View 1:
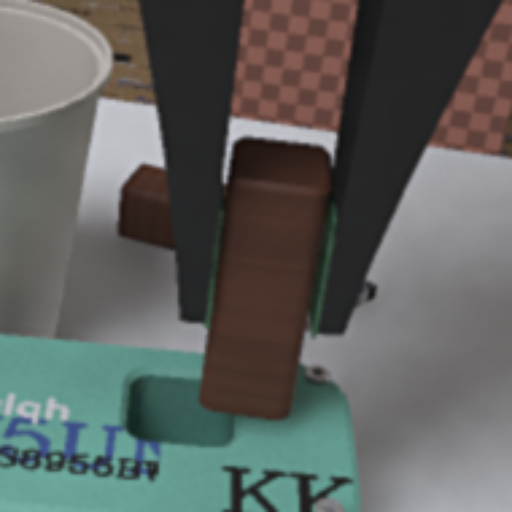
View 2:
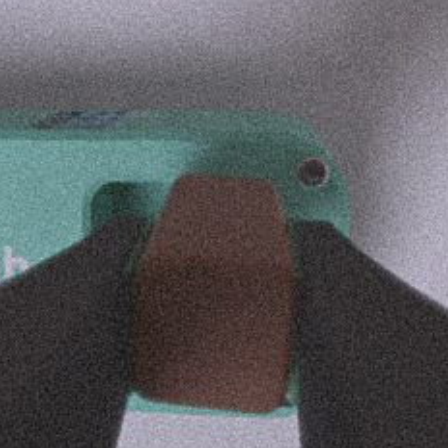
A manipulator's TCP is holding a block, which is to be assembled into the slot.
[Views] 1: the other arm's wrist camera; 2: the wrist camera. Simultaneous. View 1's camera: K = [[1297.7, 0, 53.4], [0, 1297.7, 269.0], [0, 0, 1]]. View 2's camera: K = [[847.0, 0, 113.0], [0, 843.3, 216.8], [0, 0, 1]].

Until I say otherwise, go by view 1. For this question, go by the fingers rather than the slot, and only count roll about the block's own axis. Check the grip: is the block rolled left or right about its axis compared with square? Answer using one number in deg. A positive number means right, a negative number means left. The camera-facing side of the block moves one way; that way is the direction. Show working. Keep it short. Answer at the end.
Across its tip, its midline runs from [205, 384] to [286, 396]
Square in the fingers, that would run from [205, 386] to [286, 394]
So it's rolled about 4° left
So: -4
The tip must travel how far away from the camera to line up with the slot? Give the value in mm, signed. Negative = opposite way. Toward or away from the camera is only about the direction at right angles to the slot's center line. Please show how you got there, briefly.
View 1: tip at [245, 390], slot at [181, 405]
View 2: tip at [221, 227], slot at [149, 242]
Let g be the gap along the axis, d the offset away from view 1's camera, and s the offset to the right in view 1
s ≈ 10.3 mm
In view 1 it looks 3.7 mm out along the axis: 0.78 g + 0.63 d - 0.02 s = 3.7
In view 2 it looks -6.2 mm out along the axis: 0.28 g - 0.9 d - 0.33 s = -6.2
Solving: g = 2.0 mm, d = 3.7 mm
So: -3.7
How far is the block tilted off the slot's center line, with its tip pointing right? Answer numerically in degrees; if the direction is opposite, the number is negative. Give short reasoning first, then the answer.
Tip at [245, 390]
30 mm back along its center line: [269, 239]
If it were straight, that would be at [267, 239]
The difference has a component of 2.1 px right
At about 6.53 px/mm, that's 2.1 / 6.53 = 0.3 mm
Its back end leans asin(0.3 / 30) = 1° that way, so its tip points left
So: -1
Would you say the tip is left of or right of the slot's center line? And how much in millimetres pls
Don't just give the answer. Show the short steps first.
Tip at [245, 390], slot at [181, 405]
Gap along the axis ≈ 2.0 mm
Pushed straight in, it lands at [244, 399]
Its miss has a component of 62.1 px right
Scale that way ≈ 6.01 px/mm
Offset = 62.1 / 6.01 = 10.3 mm
So: right, 10.3 mm
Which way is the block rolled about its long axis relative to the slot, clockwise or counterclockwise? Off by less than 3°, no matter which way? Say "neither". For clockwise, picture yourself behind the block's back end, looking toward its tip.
clockwise
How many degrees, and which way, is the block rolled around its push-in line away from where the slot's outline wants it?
4° clockwise.
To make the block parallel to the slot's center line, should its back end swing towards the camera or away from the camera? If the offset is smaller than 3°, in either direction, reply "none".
none
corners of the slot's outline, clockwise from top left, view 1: [131, 367], [234, 377], [235, 445], [124, 434]
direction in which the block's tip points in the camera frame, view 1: [-0.04, 0.83, 0.55]
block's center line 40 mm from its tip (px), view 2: [212, 323]
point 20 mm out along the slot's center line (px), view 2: [131, 282]
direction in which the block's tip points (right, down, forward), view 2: [0.14, -0.22, 0.96]
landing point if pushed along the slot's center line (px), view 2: [221, 224]
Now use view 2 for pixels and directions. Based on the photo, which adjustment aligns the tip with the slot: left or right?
left
